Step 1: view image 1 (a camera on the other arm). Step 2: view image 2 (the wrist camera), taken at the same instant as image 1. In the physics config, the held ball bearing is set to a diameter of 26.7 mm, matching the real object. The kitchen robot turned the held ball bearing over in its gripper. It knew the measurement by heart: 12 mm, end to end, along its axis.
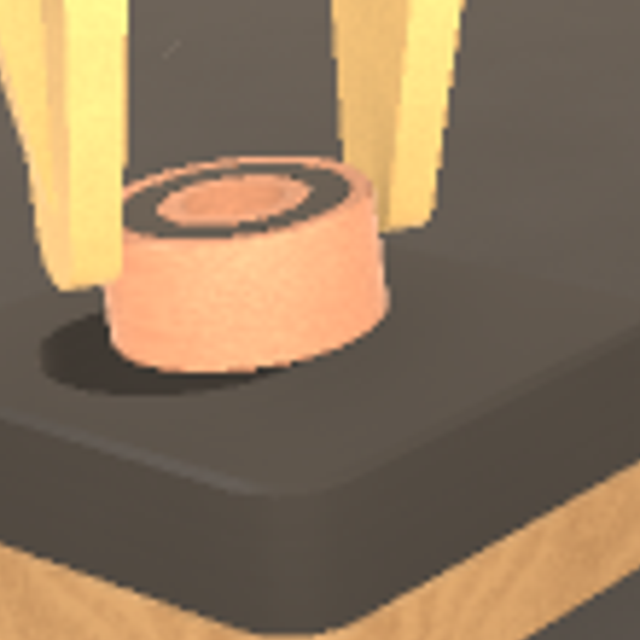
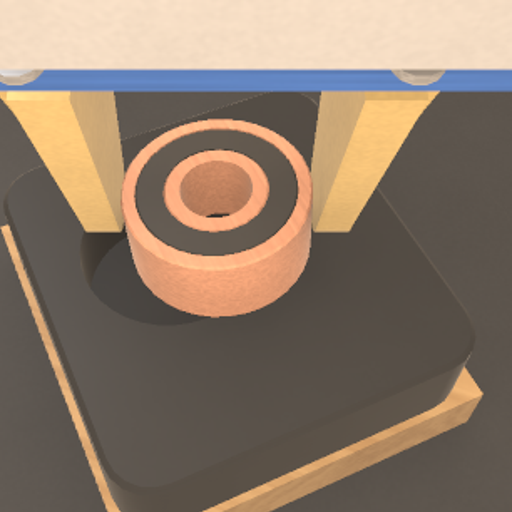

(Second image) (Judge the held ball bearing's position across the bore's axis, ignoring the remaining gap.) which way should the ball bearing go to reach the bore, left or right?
left
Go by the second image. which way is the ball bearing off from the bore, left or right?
right
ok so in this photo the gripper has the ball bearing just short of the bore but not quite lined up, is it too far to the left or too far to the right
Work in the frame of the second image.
too far to the right
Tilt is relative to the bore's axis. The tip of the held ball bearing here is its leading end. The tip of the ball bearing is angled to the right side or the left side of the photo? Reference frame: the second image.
It is angled to the right side.
